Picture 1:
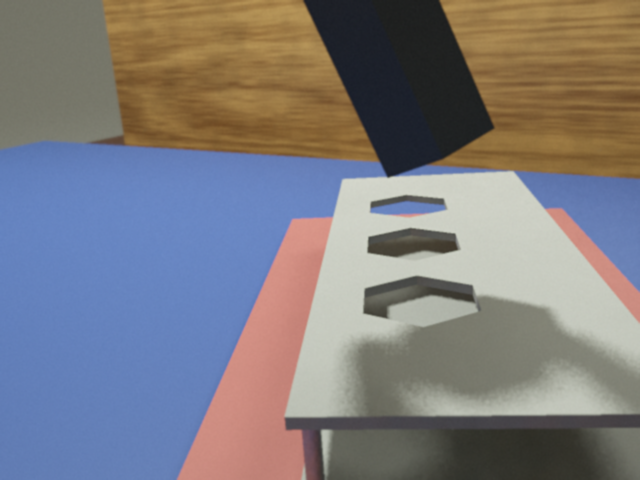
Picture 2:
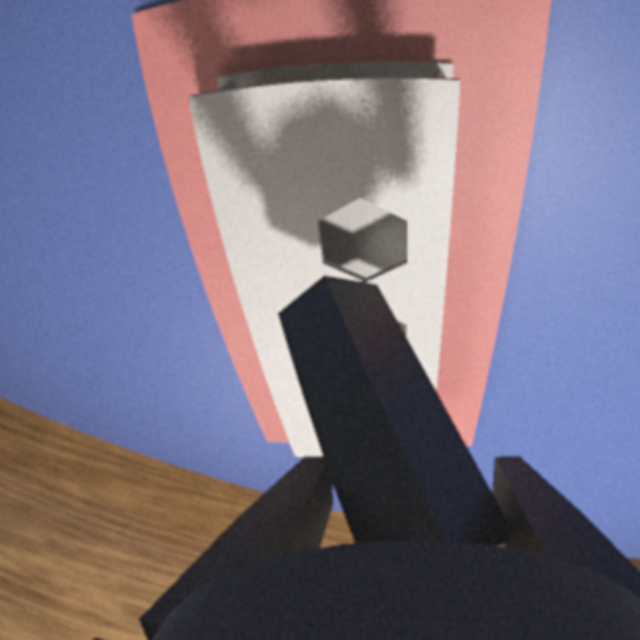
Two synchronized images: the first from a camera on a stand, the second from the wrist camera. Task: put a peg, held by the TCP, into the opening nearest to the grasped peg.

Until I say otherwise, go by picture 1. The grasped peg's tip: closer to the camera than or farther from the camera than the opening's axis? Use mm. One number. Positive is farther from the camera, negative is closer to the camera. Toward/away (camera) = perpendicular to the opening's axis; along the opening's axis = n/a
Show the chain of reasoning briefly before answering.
Picture 1: tip at [437, 149], opening at [419, 298]
Picture 2: tip at [331, 319], opening at [363, 242]
Let g be the gap along the axis, d the offset away from picture 1's camera, and s the offset to the right in picture 1
s ≈ 6.6 mm
In picture 1 it looks 45.4 mm out along the axis: 0.92 g + 0.39 d - 0.01 s = 45.4
In picture 2 it looks 26.7 mm out along the axis: 0.56 g + 0.82 d + 0.1 s = 26.7
Solving: g = 50.6 mm, d = -2.8 mm
Answer: -2.8
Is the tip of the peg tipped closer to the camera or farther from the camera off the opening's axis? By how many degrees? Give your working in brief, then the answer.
If it were straight, the peg would be seen about 79° from end-on
It's seen about 80° from end-on
Its back end leans 80 - 79 = 1° farther from the camera, so its tip points closer to the camera
Answer: closer, 1 degree
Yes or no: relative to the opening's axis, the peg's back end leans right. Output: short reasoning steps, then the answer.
Tip at [437, 149]
30 mm back along its center line: [396, 57]
If it were straight, that would be at [436, 47]
The difference has a component of 40.2 px left
At about 3.45 px/mm, that's 40.2 / 3.45 = 11.7 mm
Its back end leans asin(11.7 / 30) = 23° that way, so its tip points right
Answer: no
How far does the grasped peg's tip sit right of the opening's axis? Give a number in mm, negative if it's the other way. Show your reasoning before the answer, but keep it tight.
Tip at [437, 149], opening at [419, 298]
Gap along the axis ≈ 50.7 mm
Pushed straight in, it lands at [439, 302]
Its miss has a component of 20.1 px right
Scale that way ≈ 3.06 px/mm
Offset = 20.1 / 3.06 = 6.6 mm
Answer: 6.6
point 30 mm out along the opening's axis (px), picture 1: [417, 212]
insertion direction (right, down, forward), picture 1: [0.07, 0.95, 0.31]
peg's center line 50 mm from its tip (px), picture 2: [384, 442]
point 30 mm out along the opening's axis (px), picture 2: [356, 287]
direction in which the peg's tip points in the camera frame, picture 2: [-0.39, -0.72, 0.57]
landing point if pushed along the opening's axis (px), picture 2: [347, 236]
